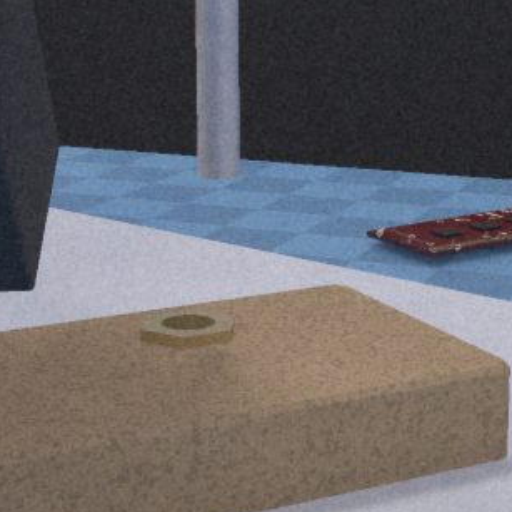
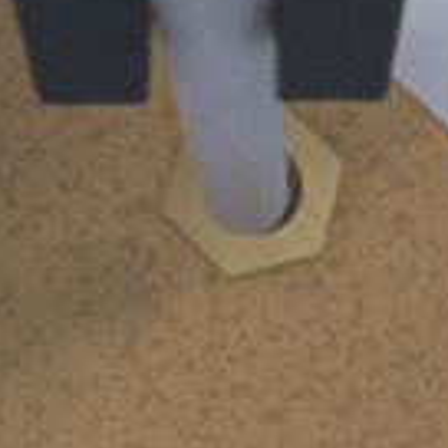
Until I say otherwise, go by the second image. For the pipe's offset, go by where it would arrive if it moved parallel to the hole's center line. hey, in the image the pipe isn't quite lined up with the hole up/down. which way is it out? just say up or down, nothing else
down
